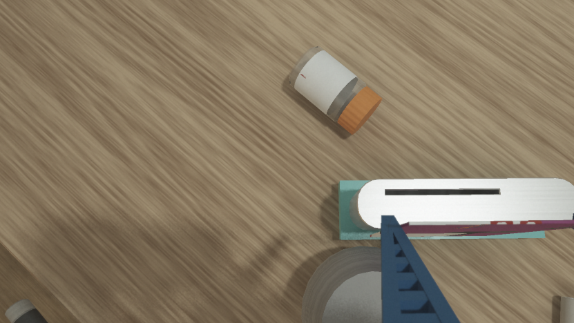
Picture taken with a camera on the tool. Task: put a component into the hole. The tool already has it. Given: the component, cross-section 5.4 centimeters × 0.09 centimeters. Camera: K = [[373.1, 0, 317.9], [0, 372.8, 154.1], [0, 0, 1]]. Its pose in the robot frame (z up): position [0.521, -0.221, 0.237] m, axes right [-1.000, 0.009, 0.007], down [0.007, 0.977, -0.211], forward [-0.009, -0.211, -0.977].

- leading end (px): [427, 235]
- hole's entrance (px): [442, 192]
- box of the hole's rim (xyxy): [385, 189, 499, 194]
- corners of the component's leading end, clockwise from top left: [372, 235], [482, 234], [482, 236], [373, 237]
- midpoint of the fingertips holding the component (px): [483, 221]
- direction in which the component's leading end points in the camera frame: [0.02, 0.25, 0.97]
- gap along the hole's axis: 1 mm
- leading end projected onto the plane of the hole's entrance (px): [426, 235]
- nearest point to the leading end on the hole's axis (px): [443, 191]
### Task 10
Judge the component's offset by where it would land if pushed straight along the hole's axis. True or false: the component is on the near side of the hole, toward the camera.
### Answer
True
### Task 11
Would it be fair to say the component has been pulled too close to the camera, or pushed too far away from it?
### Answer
pulled
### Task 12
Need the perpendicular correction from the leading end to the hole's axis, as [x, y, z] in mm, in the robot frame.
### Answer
[-9.1, -20.6, 0.0]
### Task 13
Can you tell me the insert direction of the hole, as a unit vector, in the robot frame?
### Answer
[0.00, 0.00, -1.00]
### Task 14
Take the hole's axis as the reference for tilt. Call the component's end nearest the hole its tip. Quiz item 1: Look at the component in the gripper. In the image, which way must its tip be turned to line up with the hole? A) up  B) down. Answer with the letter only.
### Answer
A
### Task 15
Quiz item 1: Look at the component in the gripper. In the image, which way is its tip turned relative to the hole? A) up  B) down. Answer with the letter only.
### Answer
B
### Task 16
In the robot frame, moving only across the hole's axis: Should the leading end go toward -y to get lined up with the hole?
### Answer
yes
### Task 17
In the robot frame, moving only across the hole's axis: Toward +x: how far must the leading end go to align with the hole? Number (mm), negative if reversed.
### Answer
-9
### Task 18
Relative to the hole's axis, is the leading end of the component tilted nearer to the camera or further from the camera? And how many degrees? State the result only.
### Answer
further, 1°
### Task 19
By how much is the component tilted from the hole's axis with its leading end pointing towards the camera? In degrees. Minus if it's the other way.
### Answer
-1
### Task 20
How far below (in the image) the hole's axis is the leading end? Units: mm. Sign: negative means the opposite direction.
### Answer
19
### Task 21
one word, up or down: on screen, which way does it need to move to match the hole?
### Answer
up
